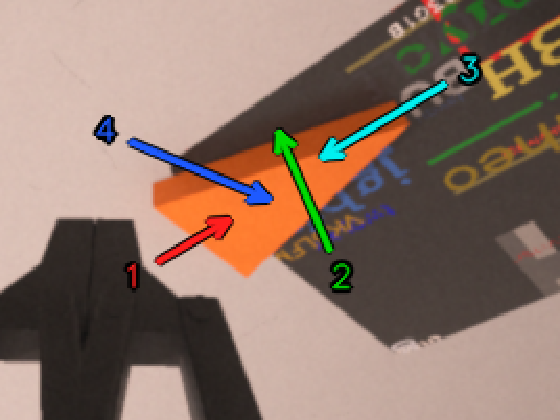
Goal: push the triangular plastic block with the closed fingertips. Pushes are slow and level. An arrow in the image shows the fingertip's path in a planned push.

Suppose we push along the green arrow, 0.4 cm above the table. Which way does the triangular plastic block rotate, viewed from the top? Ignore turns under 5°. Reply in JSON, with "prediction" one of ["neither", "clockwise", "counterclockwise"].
{"prediction": "counterclockwise"}
